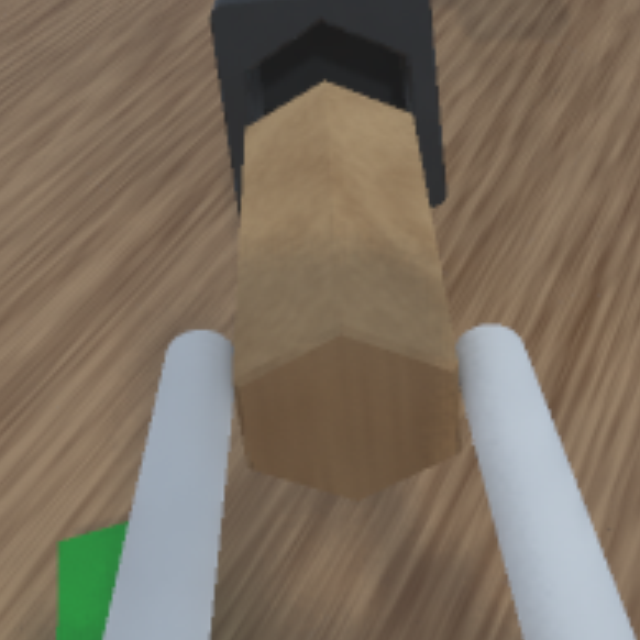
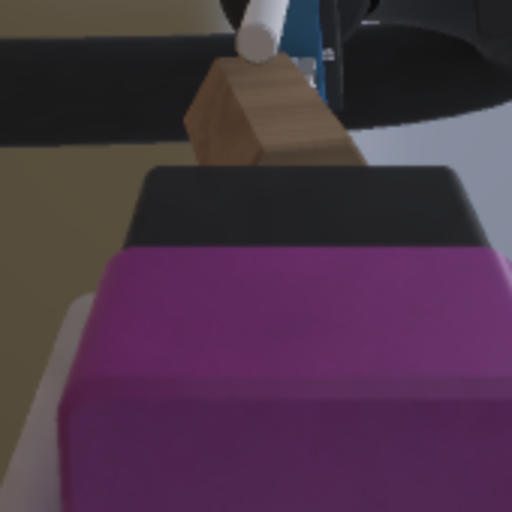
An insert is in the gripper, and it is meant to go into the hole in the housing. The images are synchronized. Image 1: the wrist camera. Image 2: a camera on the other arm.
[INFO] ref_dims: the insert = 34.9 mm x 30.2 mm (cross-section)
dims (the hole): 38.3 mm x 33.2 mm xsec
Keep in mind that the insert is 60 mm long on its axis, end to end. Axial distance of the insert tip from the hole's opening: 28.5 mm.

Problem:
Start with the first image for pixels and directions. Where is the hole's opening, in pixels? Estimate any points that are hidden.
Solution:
[331, 109]
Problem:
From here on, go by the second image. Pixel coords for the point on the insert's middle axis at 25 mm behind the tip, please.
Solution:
[281, 166]
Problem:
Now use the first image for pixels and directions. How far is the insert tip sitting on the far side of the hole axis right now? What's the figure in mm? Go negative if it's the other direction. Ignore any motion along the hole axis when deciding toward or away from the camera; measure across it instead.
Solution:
-2.4
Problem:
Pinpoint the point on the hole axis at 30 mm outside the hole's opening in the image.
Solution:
[333, 172]
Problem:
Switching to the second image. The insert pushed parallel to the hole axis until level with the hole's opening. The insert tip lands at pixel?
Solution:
[315, 292]
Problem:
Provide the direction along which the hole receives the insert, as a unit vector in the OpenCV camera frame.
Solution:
[0.00, 0.23, -0.97]
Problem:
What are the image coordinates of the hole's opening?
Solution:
[301, 293]
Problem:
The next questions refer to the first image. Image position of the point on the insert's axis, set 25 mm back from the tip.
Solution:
[338, 249]
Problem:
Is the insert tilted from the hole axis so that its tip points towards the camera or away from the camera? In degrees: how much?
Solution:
12° towards
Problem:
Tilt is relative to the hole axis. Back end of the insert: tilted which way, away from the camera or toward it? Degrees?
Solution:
Away from the camera, 12°
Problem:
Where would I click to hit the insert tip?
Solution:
[332, 157]
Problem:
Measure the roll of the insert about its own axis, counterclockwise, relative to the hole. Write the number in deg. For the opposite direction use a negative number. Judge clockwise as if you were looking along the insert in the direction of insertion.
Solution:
-1
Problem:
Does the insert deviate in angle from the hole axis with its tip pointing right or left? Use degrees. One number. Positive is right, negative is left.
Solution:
-1
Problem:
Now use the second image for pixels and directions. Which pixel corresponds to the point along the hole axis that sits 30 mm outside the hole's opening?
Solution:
[296, 213]
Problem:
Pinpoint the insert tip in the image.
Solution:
[308, 216]
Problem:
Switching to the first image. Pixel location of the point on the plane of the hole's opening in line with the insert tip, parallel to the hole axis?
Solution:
[330, 98]
